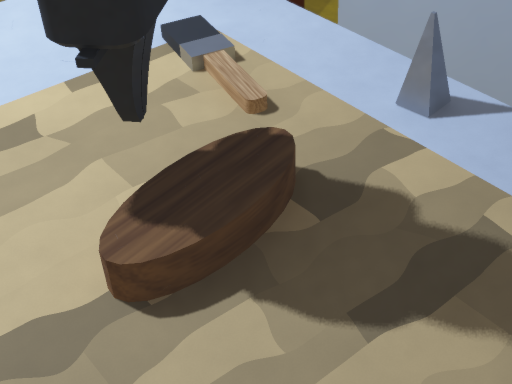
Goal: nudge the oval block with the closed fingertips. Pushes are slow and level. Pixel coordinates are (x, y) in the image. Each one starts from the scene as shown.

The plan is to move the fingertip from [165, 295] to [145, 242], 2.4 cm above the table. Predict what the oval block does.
It slides, and turns clockwise by about 15° (seen from above).

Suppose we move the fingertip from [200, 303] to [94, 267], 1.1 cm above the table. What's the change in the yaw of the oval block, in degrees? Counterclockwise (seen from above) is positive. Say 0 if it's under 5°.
-26

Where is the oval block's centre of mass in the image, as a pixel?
[206, 206]

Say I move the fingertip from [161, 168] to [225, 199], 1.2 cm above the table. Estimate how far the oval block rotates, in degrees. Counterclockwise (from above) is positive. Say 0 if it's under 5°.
-19

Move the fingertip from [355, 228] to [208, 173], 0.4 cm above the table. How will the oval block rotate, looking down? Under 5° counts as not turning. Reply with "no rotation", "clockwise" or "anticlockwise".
anticlockwise

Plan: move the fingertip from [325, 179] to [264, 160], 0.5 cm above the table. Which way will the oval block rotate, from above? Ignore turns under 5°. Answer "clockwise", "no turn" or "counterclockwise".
counterclockwise

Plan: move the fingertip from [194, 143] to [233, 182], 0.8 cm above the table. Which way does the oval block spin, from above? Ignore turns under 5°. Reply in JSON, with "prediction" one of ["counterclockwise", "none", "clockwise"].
{"prediction": "clockwise"}

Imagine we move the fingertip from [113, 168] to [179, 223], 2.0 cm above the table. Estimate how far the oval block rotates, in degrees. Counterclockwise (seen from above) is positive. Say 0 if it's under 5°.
31

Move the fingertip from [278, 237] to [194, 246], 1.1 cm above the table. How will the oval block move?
It slides, and turns clockwise by about 20° (seen from above).
